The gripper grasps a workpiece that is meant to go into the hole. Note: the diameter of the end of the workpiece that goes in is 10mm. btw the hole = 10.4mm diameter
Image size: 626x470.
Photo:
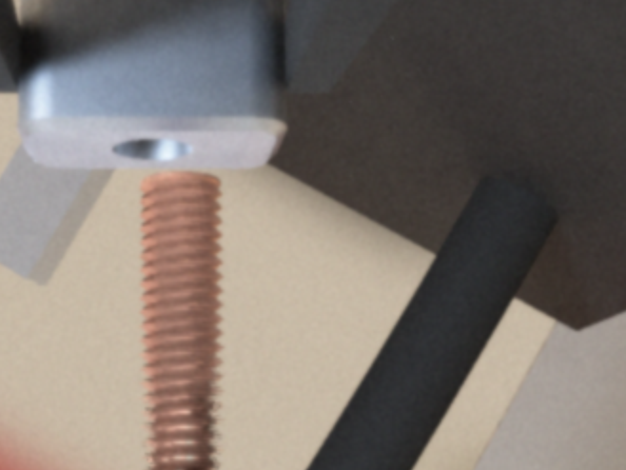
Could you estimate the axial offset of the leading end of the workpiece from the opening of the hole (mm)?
6.6
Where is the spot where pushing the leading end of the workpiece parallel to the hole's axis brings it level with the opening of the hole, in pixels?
[180, 127]
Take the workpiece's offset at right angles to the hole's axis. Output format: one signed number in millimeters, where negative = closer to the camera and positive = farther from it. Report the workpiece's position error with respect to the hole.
-10.2
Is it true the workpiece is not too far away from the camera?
Yes
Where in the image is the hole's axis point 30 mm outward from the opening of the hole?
[152, 382]
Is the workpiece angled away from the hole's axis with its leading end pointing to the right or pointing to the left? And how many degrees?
0°
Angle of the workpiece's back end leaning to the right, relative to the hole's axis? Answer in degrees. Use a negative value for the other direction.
0
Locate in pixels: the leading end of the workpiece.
[180, 180]
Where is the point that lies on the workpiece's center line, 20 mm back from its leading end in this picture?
[181, 347]
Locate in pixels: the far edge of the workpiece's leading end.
[180, 189]
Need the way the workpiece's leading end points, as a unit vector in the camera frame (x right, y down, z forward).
[0.00, -0.98, 0.20]
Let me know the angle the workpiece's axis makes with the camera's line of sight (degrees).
76
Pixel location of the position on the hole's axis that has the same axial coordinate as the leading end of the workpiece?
[152, 199]
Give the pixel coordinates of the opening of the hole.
[152, 149]
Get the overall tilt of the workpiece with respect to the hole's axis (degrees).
0
